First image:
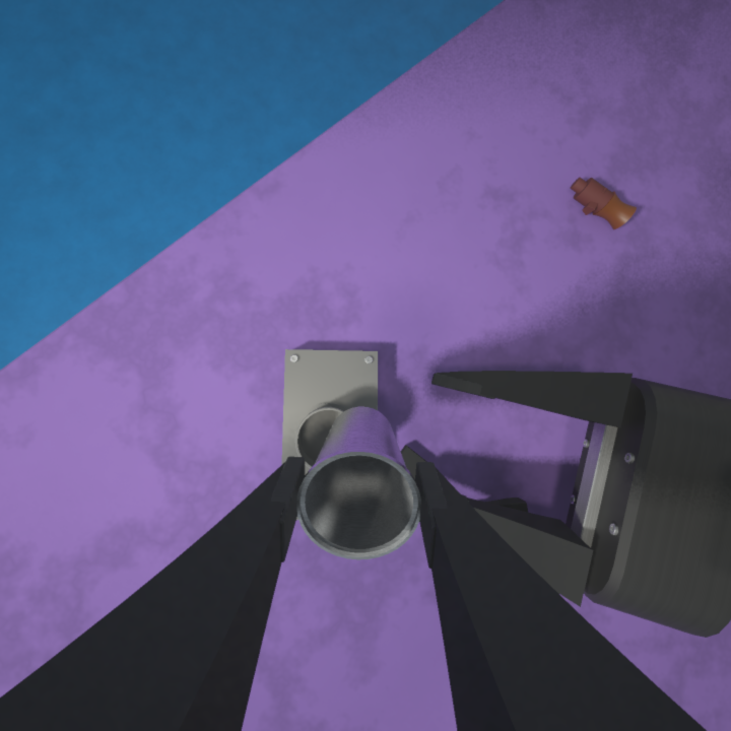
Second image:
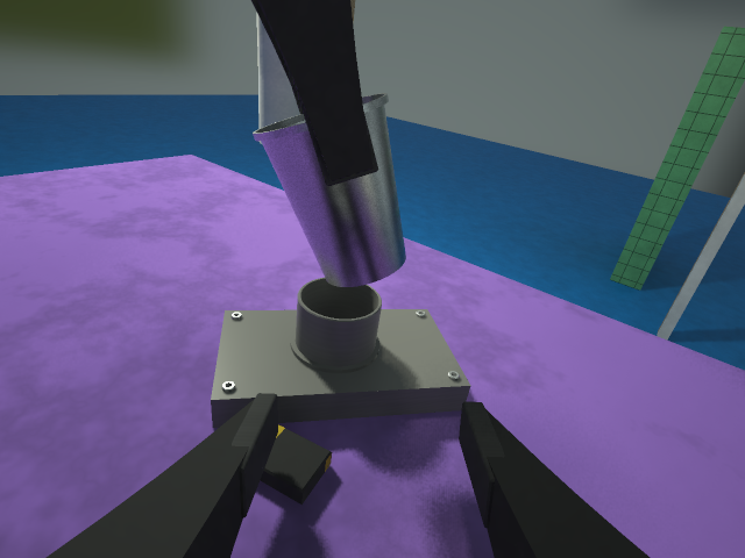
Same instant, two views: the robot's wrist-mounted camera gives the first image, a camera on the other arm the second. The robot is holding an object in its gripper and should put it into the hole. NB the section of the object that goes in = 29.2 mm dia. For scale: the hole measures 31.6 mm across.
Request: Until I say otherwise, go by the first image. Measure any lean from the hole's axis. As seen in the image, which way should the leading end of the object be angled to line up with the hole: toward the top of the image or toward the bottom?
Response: bottom
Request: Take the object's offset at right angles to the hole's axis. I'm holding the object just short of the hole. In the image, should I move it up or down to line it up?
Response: down
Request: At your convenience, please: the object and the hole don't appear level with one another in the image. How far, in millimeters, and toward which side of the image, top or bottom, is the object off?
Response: Toward the top, 4.5 mm
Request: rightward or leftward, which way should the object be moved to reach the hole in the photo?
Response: leftward
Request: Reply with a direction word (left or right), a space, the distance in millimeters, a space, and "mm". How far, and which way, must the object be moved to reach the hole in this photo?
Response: left 15.5 mm
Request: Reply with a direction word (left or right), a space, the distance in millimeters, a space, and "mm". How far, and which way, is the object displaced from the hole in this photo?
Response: right 15.5 mm
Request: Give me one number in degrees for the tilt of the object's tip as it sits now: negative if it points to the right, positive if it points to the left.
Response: -6.4°
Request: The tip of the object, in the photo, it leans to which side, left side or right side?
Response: right
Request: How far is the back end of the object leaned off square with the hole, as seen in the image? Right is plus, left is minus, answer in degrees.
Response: -6.4°
